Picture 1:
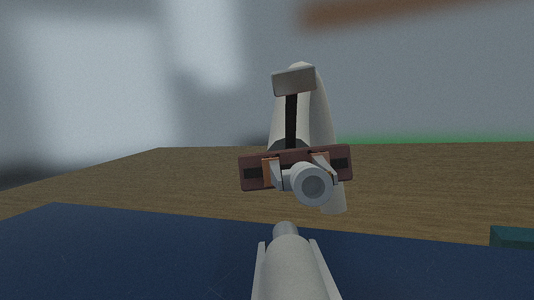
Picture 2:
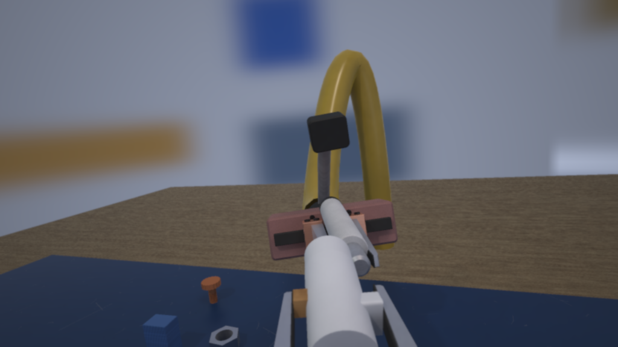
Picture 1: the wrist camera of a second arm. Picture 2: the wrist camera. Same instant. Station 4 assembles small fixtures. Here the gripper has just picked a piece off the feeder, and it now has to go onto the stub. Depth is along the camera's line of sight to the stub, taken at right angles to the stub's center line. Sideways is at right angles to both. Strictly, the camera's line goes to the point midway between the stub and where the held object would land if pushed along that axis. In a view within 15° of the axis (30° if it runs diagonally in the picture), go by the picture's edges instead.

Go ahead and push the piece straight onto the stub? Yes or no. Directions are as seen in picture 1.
No. Swing the piece's back end 10 degrees closer to the camera, pivoting on its leading end. Shift the piece 21 mm left and 11 mm farther from the camera. Then push it straight on.
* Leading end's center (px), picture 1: (313, 187)
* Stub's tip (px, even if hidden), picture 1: (284, 231)
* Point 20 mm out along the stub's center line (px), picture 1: (281, 214)
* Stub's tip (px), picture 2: (360, 267)
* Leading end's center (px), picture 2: (327, 255)
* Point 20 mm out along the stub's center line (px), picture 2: (369, 287)
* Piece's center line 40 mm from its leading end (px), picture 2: (338, 321)
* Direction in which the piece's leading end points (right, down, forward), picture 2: [-0.03, -0.33, 0.94]
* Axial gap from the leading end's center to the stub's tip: 15 mm
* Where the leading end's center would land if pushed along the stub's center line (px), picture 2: (323, 242)
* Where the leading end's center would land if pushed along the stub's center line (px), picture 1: (319, 197)
